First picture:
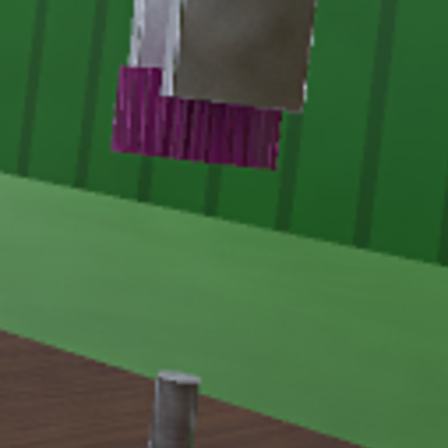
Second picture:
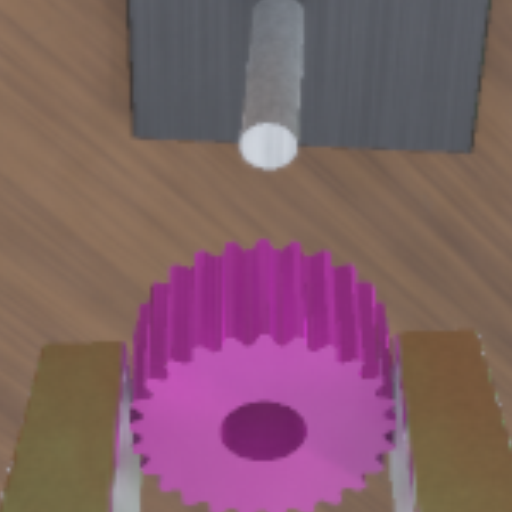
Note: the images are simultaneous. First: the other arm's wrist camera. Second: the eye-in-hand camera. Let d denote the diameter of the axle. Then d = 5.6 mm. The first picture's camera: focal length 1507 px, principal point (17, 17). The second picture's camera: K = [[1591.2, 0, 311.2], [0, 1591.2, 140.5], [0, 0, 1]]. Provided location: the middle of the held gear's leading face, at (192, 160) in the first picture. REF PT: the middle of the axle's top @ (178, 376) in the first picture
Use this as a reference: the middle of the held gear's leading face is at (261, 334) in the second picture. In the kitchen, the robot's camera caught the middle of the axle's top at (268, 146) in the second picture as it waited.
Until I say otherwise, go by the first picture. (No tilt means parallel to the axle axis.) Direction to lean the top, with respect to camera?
Toward the camera.

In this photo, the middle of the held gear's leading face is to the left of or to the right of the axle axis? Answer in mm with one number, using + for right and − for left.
-1

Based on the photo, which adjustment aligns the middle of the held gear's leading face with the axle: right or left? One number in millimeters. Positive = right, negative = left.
+1
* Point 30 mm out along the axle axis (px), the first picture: (206, 139)
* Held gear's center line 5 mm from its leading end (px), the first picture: (196, 120)
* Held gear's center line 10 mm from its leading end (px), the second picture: (263, 425)
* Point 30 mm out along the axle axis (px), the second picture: (251, 370)
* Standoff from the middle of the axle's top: 27 mm
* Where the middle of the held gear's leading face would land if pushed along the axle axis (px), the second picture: (276, 135)
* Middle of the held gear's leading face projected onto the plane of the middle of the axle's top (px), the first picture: (167, 374)

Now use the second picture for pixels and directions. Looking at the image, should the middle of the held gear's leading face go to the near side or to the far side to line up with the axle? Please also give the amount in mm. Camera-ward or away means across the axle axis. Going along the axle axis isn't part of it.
Far side, 1 mm

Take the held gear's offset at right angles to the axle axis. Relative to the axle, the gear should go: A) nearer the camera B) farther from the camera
B
